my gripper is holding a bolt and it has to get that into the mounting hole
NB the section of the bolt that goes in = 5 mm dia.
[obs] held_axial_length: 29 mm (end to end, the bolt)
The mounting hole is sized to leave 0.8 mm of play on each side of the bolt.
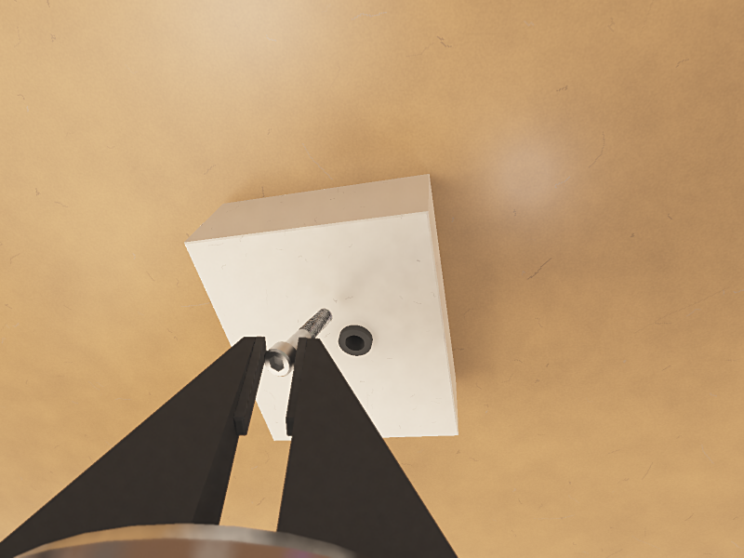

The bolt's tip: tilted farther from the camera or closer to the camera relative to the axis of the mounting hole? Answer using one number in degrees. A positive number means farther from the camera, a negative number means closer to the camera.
8
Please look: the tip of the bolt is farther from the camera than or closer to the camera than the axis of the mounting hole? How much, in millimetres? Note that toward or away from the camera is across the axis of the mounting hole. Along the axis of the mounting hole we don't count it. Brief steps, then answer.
Tip at (325, 315), mounting hole at (354, 343)
Gap along the axis ≈ 6.2 mm
Pushed straight in, it lands at (329, 303)
Its miss has a component of 31.5 px closer to the camera
Scale that way ≈ 2.44 px/mm
Offset = 31.5 / 2.44 = 12.9 mm
Answer: 12.9 mm closer
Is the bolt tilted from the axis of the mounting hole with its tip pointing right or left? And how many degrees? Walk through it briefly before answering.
Tip at (325, 315)
20 mm back along its center line: (293, 347)
If it were straight, that would be at (309, 361)
The difference has a component of 19.4 px left
At about 3.86 px/mm, that's 19.4 / 3.86 = 5.0 mm
Its rear end leans asin(5.0 / 20) = 14° that way, so its tip points right
Answer: 14 degrees right
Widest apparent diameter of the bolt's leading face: 16 px
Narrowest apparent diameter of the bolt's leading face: 13 px
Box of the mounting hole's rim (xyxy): [345, 335, 364, 350]
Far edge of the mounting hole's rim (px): (352, 350)
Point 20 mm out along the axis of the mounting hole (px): (344, 388)
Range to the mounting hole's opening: 14.9 cm
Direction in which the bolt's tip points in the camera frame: [0.32, -0.34, 0.88]
